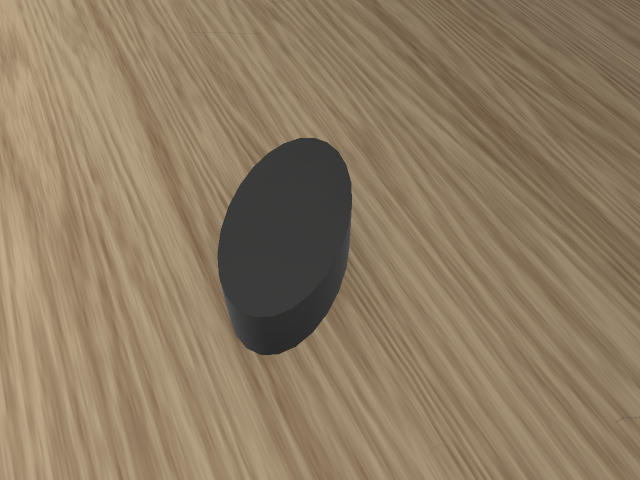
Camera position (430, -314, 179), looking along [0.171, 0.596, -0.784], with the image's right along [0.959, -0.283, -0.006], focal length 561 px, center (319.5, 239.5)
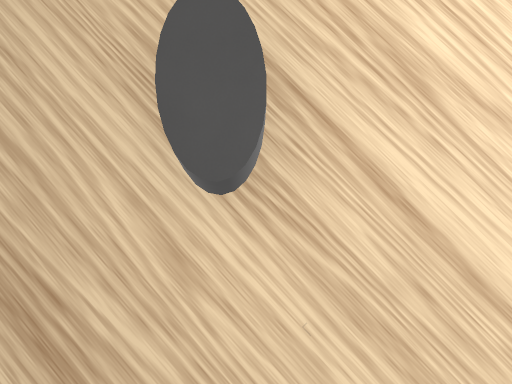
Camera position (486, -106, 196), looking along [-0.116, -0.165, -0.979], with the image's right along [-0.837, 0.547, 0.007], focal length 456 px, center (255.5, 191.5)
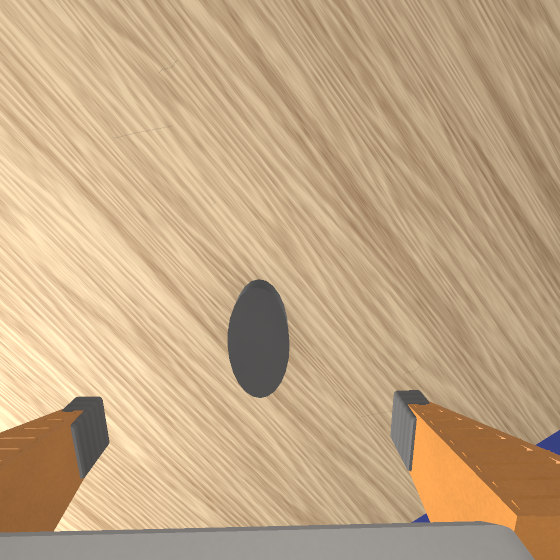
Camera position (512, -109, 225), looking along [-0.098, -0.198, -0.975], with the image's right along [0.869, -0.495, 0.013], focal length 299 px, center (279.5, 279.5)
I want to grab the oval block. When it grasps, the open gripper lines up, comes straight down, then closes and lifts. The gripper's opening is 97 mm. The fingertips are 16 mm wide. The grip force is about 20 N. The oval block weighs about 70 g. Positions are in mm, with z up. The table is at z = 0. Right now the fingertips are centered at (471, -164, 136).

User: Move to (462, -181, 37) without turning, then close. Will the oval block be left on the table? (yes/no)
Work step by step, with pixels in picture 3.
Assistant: Open fingertips: (192, 346) and (335, 343)
Their height above the table: 37 mm
Way in: clear.
Between the pads: nothing. They close 11 mm short of it.
Answer: yes
